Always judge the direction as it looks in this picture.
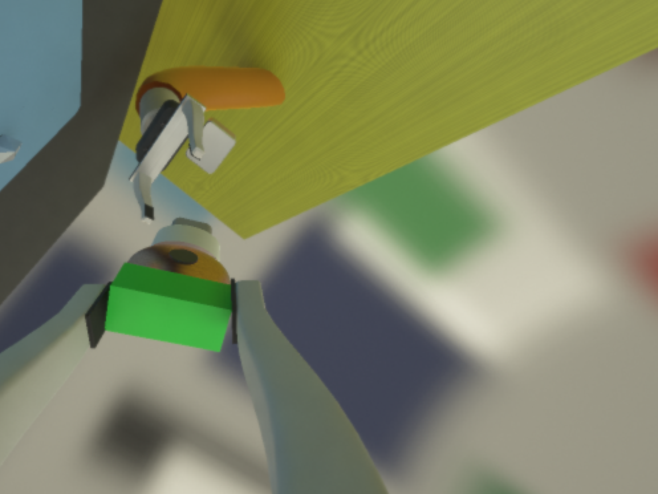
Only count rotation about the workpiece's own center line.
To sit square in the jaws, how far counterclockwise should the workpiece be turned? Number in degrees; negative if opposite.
15.0
